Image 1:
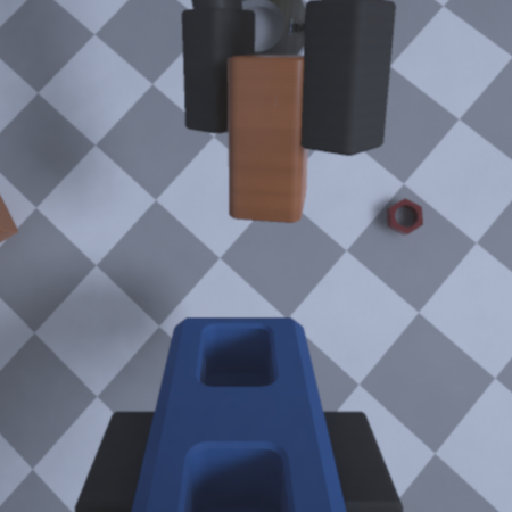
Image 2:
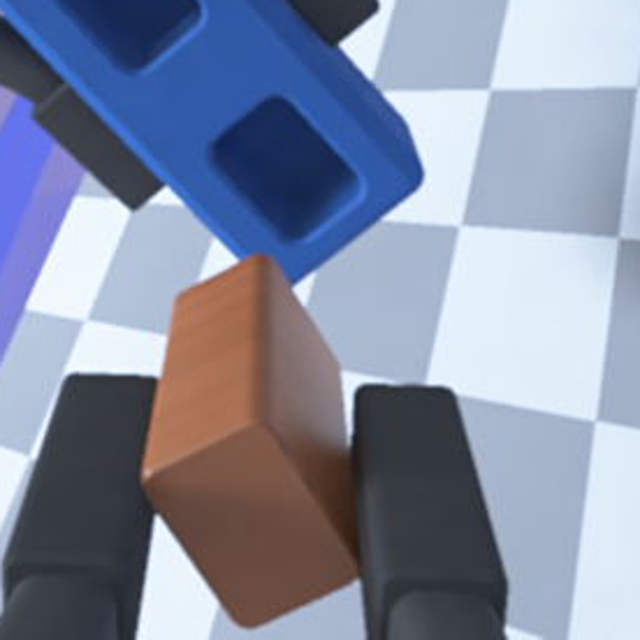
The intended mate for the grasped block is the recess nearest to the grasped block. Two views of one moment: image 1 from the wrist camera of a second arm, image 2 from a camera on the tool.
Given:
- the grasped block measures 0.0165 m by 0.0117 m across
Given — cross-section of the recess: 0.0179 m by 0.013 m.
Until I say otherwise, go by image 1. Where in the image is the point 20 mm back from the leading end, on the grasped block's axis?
(272, 87)
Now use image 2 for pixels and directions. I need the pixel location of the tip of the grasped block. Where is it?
(257, 336)
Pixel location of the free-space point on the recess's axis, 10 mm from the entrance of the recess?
(287, 207)
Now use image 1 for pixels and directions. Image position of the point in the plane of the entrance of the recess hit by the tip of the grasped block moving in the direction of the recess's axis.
(267, 346)
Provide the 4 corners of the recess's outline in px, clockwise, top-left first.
(205, 325), (269, 325), (275, 383), (198, 383)
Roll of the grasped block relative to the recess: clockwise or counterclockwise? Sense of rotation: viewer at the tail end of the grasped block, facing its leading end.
clockwise
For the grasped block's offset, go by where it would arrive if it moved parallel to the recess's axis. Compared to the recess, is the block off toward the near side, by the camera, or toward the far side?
Toward the far side, 2 mm.
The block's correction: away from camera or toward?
Toward the camera.
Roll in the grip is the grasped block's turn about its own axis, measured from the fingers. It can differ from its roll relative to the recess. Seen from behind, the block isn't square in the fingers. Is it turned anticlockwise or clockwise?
anticlockwise
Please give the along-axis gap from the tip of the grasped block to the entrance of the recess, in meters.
0.028 m
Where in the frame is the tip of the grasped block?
(269, 205)
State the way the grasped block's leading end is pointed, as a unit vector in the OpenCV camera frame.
[0.00, 0.96, 0.29]
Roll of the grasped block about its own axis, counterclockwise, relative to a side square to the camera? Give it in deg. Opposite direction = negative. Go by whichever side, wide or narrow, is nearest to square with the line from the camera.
-7.2
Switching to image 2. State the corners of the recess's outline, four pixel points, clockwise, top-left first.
(202, 152), (278, 90), (370, 189), (293, 249)
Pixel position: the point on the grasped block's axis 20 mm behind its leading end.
(253, 483)
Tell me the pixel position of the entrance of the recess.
(286, 171)
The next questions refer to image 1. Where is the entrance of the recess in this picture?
(237, 351)
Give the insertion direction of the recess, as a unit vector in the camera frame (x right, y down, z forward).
[0.00, 0.96, 0.29]
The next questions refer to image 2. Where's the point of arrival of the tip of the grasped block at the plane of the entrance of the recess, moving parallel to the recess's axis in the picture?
(261, 206)
